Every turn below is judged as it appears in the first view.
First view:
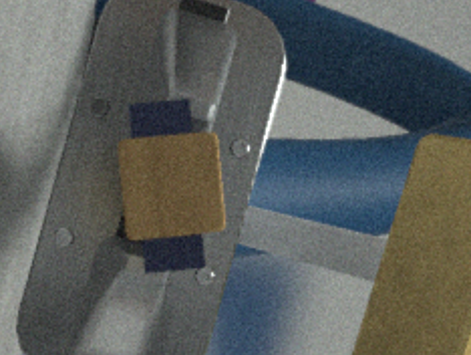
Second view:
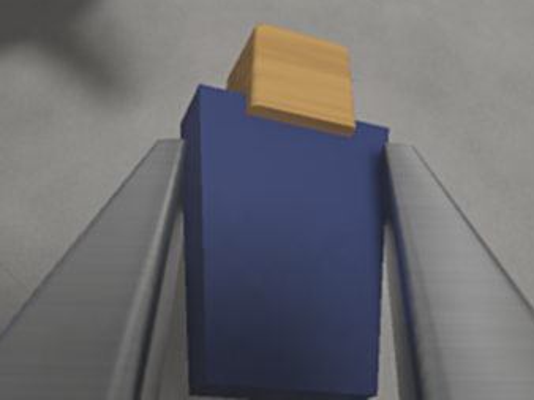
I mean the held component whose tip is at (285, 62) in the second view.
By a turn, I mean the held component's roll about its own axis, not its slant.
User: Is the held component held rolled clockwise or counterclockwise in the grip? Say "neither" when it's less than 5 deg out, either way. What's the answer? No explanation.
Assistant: Counterclockwise
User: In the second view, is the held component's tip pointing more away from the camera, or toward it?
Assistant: Away
